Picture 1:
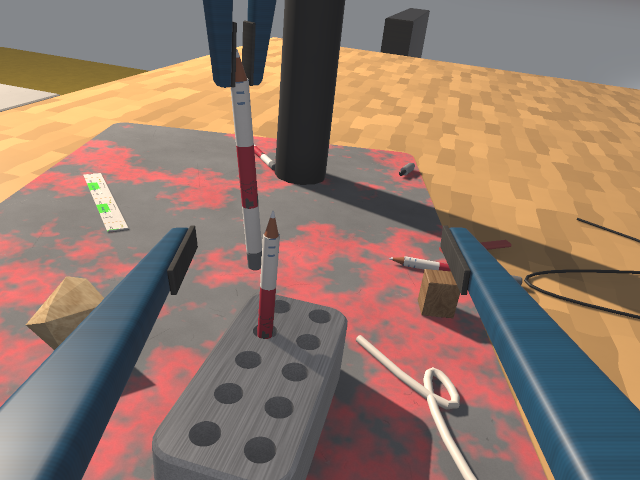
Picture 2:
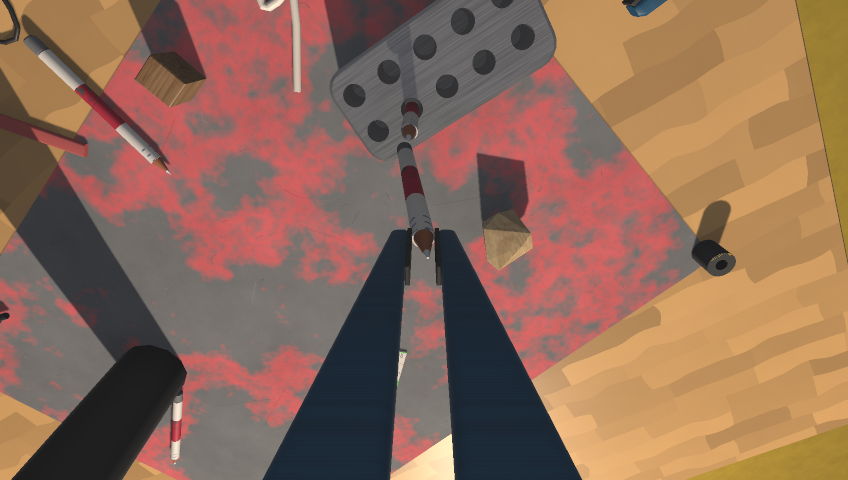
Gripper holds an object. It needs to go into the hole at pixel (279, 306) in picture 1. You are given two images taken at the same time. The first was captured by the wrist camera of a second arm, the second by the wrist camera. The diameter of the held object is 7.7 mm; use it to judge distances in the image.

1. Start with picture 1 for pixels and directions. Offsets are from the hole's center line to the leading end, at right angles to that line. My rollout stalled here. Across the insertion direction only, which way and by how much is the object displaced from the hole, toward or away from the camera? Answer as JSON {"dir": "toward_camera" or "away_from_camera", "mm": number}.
{"dir": "toward_camera", "mm": 8.5}
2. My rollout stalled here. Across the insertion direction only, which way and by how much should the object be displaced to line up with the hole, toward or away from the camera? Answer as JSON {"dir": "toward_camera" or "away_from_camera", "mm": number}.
{"dir": "away_from_camera", "mm": 8.5}
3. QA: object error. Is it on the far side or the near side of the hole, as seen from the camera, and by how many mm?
Near side, 8.5 mm
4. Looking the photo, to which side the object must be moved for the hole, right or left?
Right
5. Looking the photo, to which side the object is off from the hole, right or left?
Left
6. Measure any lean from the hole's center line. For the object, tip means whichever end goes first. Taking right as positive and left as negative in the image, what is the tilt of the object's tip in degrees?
7°
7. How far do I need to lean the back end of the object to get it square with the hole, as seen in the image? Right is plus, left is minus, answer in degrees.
7°
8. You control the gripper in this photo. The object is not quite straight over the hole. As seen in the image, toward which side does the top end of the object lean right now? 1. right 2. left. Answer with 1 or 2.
2
